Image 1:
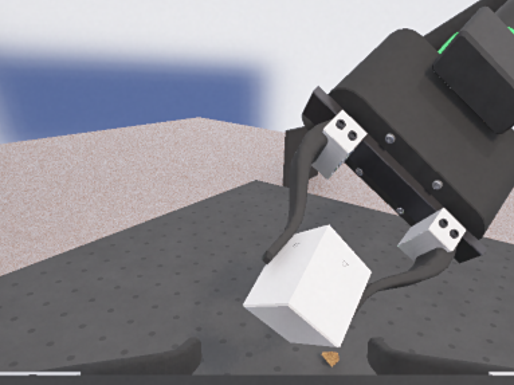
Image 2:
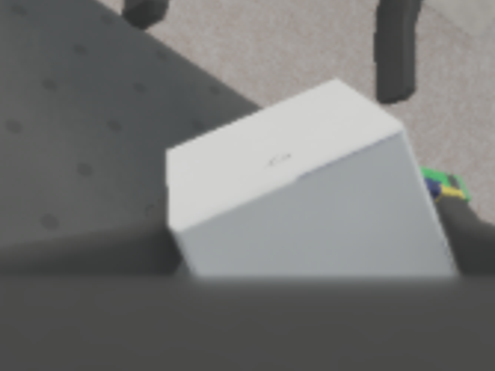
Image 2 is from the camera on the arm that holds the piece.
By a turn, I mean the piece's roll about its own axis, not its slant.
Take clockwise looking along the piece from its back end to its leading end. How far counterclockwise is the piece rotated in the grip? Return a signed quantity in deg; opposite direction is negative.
21
